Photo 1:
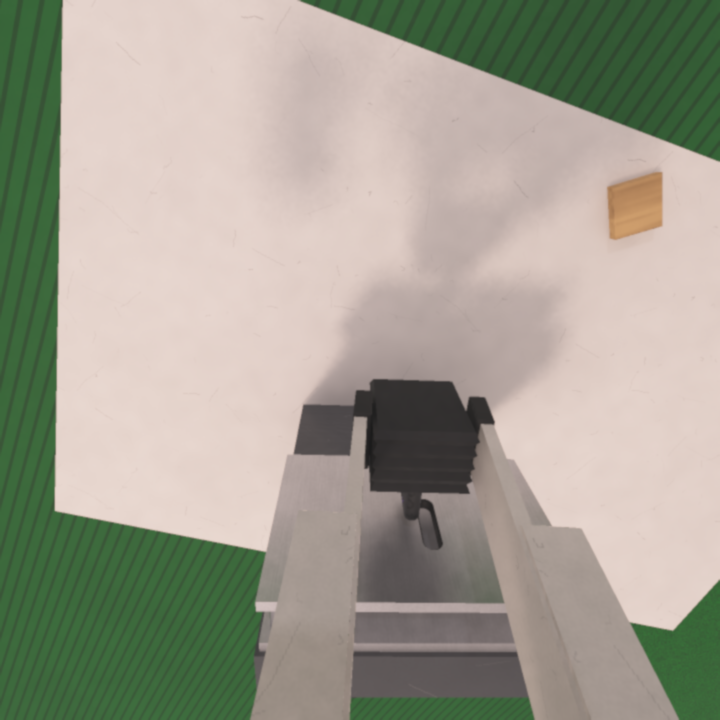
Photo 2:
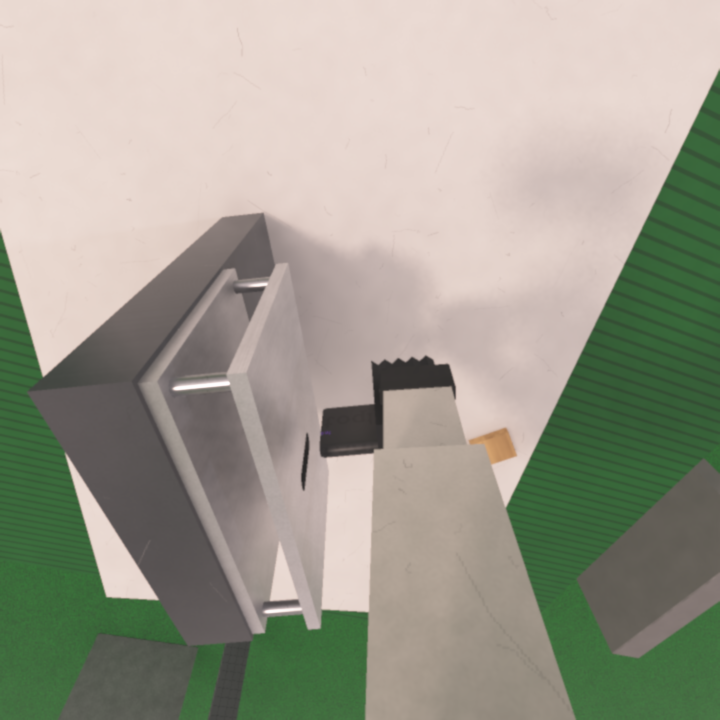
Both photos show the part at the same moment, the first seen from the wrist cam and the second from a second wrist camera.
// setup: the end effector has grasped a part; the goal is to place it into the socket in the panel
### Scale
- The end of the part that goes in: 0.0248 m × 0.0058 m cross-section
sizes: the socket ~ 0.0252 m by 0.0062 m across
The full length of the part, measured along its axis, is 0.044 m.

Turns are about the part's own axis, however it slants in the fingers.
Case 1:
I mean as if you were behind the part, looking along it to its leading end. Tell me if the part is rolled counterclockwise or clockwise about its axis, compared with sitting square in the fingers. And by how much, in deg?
Counterclockwise, 3 degrees
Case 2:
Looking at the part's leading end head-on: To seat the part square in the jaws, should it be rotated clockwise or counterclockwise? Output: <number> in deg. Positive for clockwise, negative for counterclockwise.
-3
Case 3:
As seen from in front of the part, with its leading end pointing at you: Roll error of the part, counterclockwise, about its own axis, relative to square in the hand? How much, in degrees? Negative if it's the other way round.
-3
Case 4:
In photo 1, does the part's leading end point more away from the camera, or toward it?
Away
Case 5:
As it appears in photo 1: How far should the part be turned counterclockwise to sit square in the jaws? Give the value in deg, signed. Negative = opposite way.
-3
